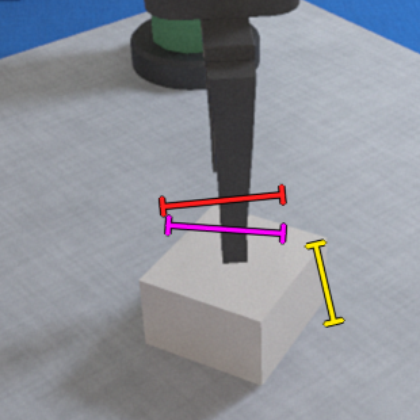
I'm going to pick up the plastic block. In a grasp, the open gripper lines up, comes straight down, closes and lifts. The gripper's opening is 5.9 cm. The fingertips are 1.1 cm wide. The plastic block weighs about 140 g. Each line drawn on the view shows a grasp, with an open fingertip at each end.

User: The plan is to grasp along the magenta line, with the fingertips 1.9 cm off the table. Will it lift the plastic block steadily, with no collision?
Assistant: No
